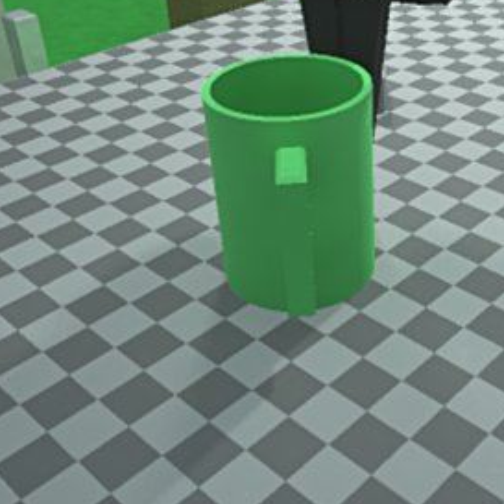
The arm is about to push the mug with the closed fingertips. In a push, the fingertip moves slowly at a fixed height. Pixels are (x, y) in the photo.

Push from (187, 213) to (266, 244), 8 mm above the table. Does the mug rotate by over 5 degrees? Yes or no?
No
